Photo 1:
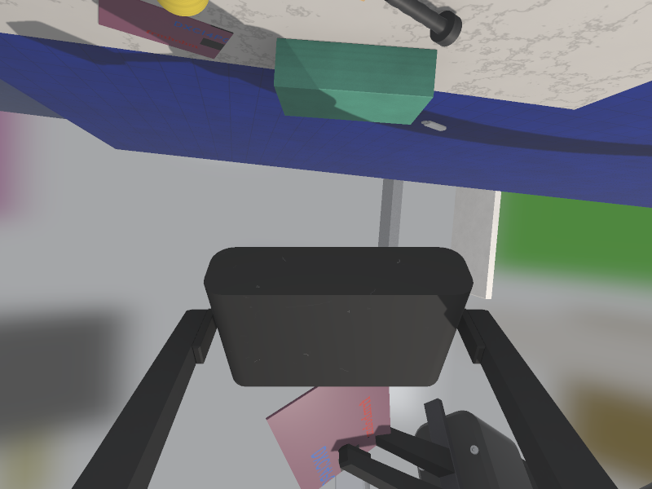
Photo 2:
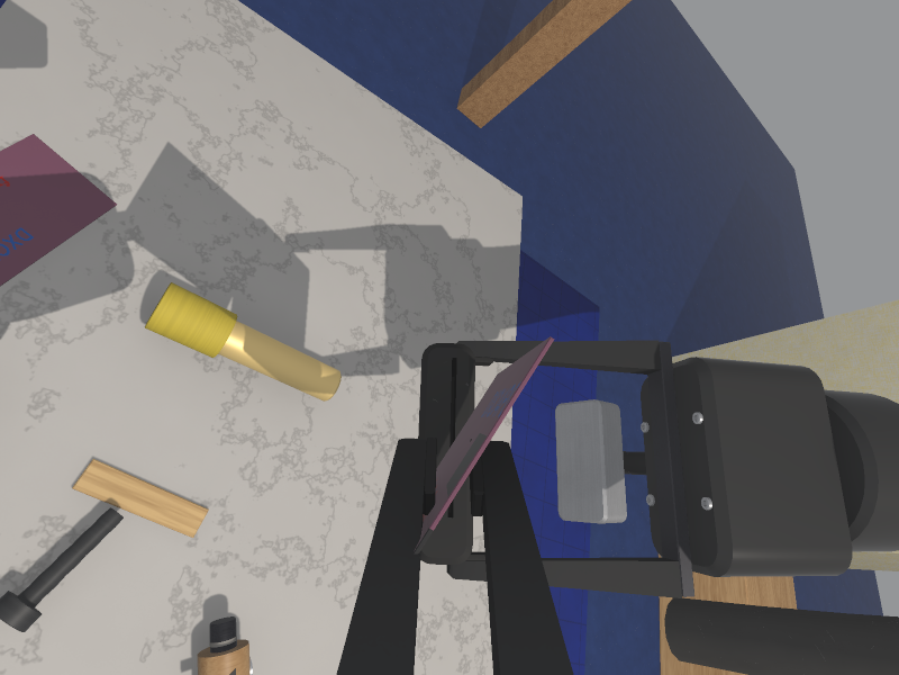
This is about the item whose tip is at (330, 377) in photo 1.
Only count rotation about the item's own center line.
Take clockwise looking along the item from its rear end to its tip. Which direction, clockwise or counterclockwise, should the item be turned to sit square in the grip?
counterclockwise
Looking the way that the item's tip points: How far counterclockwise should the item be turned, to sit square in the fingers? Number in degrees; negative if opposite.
32
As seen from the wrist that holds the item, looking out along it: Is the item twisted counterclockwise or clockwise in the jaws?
clockwise
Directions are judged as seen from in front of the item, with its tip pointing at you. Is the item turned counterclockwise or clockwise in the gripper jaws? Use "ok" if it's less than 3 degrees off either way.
counterclockwise
